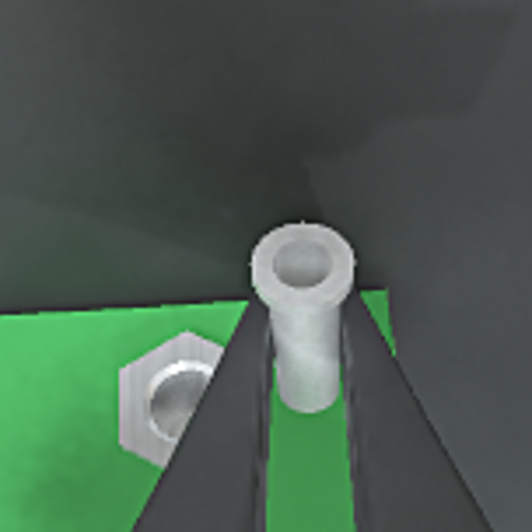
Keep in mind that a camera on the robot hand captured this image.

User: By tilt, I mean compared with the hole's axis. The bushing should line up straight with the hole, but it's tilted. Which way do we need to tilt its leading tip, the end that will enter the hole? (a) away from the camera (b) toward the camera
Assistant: a
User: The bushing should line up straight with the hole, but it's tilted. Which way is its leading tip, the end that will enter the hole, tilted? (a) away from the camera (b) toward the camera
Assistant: b
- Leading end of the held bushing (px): x=308, y=385
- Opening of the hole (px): x=187, y=402
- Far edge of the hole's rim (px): x=182, y=367
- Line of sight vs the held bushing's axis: 28.1 degrees
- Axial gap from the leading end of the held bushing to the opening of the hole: 0.0068 m
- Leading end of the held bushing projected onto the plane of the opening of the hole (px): x=309, y=401
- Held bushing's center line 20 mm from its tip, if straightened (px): x=307, y=327
